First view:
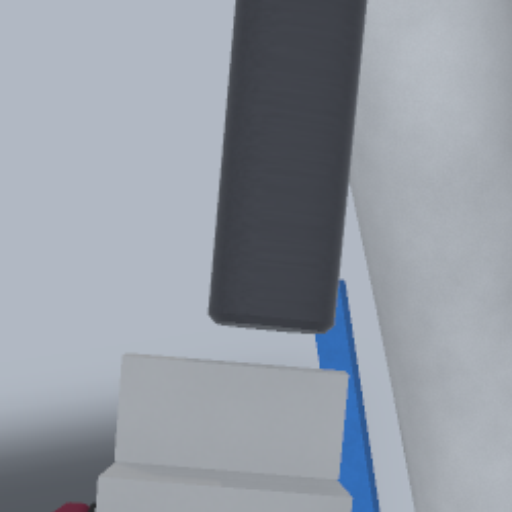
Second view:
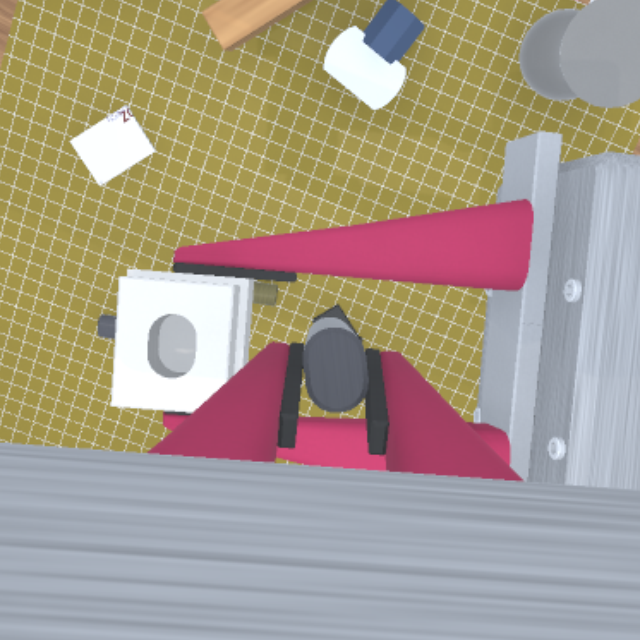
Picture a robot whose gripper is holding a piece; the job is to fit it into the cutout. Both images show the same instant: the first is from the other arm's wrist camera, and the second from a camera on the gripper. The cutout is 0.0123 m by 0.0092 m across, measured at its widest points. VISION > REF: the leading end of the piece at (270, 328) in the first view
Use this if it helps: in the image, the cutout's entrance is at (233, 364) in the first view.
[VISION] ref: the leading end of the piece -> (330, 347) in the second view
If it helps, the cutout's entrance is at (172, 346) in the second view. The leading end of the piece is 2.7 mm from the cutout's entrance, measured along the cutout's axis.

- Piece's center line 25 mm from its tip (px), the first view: (297, 41)
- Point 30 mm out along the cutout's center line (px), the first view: (254, 106)
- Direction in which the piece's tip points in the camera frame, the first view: [-0.09, 0.99, 0.10]
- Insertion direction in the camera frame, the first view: [-0.08, 0.99, 0.10]
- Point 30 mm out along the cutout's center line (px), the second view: (137, 359)
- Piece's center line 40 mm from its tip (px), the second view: (334, 366)
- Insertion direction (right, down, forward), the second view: [-0.02, -0.07, 1.00]
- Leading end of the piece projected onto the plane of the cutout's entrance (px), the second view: (330, 346)
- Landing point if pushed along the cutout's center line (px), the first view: (267, 358)
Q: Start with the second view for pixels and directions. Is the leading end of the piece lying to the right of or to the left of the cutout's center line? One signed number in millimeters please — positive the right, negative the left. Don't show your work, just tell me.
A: 30.0
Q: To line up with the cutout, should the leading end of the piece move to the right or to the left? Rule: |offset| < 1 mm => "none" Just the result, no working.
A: Left
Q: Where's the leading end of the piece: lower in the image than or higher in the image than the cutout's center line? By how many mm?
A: Lower, 0.1 mm
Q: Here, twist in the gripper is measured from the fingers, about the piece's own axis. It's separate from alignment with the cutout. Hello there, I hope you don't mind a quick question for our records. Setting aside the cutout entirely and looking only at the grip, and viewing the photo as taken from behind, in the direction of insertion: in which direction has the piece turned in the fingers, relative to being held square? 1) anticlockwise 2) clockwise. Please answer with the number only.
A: 1
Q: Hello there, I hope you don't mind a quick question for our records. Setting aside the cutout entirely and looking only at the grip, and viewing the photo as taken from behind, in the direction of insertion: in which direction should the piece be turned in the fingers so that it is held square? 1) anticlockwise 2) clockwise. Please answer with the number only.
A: 2
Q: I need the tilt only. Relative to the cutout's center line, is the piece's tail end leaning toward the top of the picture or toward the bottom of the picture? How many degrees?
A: 0°
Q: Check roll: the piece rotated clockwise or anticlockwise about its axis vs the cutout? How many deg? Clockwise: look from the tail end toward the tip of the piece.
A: Anticlockwise, 11°
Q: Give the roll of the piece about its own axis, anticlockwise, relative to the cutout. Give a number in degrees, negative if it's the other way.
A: 11
